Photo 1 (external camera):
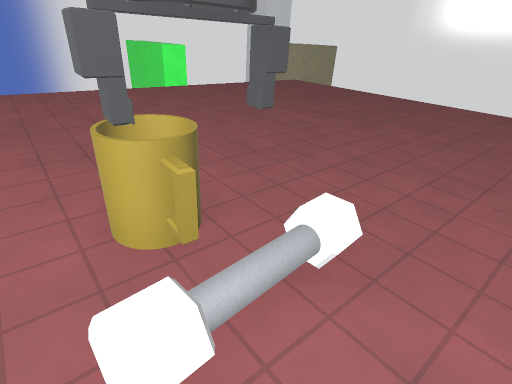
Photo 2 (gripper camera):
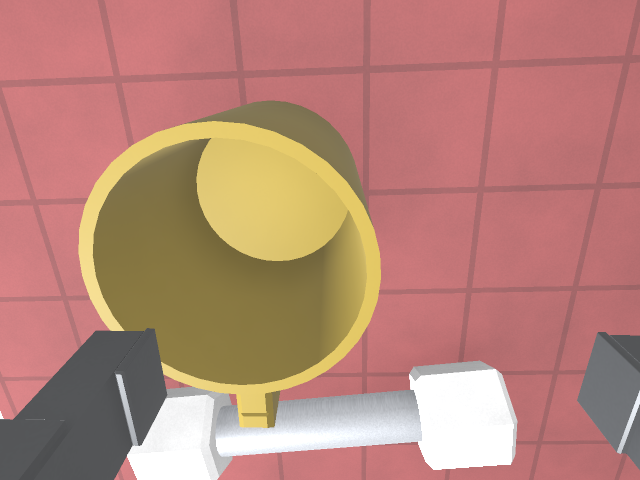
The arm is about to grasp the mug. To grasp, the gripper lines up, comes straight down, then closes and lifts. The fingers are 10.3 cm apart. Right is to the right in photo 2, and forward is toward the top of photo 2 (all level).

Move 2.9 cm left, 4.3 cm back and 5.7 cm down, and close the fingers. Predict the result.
It's held firmly, and lifts cleanly.
